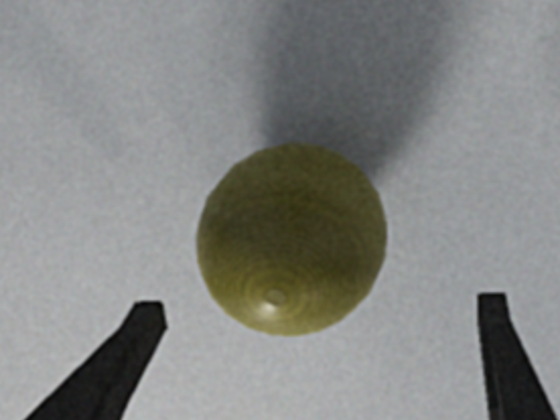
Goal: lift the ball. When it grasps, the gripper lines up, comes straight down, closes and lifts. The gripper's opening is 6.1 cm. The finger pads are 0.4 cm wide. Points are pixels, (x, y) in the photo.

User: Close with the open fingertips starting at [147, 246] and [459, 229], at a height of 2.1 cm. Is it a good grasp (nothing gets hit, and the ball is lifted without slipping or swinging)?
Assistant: Yes
